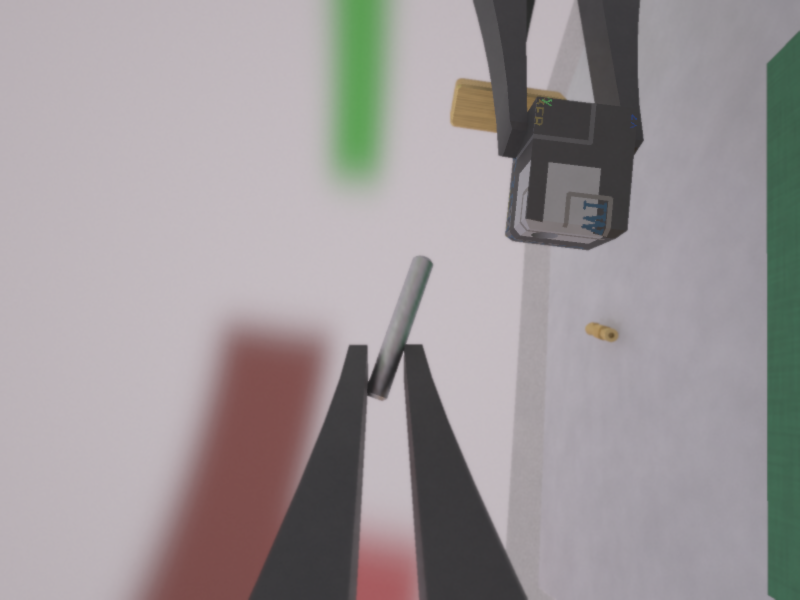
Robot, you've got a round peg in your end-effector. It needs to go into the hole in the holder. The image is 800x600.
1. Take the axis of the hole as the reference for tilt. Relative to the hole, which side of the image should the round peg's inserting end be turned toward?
Left
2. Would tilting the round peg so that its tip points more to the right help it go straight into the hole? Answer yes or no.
no
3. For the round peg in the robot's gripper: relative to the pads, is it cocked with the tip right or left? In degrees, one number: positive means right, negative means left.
20.0
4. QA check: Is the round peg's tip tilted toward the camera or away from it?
The tip is tilted 10.9° away from the camera.
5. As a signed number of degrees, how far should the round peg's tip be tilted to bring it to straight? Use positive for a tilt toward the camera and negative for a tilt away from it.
+10.9°
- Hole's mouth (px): [544, 235]
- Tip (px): [424, 258]
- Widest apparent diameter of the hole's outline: 27 px
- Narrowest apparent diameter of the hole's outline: 6 px
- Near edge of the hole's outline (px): [546, 232]
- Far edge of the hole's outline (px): [542, 238]
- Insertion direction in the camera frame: [0.12, -0.99, 0.06]
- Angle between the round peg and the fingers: 56.2 degrees
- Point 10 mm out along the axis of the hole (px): [541, 269]
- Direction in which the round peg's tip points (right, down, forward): [0.33, -0.92, 0.21]
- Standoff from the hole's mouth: 10.5 mm
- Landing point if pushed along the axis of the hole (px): [428, 224]
